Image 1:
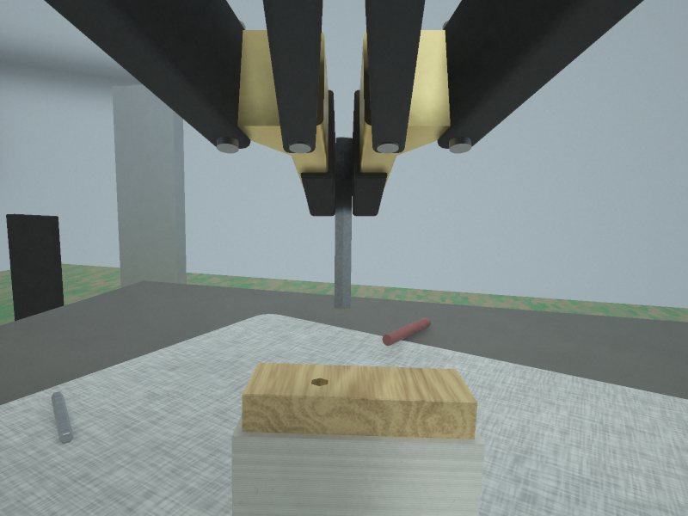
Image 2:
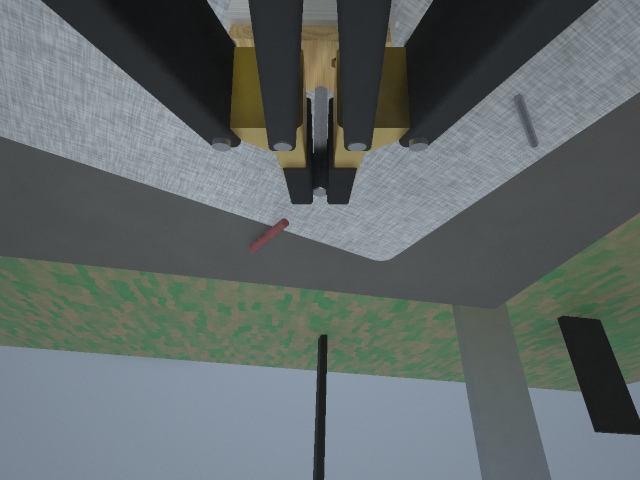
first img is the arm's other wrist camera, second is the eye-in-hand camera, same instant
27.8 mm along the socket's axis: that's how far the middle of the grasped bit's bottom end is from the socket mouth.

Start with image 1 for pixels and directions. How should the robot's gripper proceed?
Tilt the grasped bit's back end 4° towards the camera, pivoting on its leading end. Shift the grasped bit 6.9 mm left and 4.0 mm away from the camera. Then push it straight in.
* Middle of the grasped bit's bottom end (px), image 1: (342, 308)
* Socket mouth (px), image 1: (319, 382)
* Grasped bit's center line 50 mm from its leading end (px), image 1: (344, 154)
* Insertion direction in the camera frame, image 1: [-0.03, 0.99, 0.15]
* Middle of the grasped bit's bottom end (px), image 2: (321, 91)
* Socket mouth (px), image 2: (337, 63)
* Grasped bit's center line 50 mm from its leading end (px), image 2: (319, 181)
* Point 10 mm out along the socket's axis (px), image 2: (337, 75)
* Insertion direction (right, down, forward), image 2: [0.03, -0.84, 0.55]
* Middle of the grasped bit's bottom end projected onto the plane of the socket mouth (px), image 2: (323, 55)
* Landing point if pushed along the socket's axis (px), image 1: (339, 387)
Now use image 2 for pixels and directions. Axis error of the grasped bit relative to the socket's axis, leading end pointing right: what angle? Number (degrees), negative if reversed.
-1
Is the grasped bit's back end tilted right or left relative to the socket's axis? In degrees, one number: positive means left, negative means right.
-1
